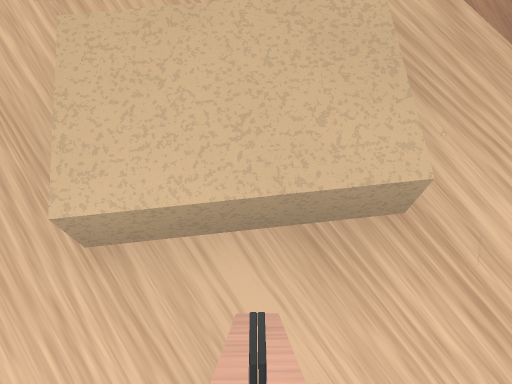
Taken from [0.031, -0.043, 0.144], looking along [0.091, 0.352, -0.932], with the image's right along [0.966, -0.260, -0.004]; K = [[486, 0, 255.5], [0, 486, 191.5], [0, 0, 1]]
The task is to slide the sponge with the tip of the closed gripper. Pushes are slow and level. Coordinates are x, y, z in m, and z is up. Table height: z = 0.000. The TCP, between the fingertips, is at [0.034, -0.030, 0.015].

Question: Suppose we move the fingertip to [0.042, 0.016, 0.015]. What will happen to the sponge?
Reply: It slides along with almost no turn.

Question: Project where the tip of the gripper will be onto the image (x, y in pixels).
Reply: [242, 159]

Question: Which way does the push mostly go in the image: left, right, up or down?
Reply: up
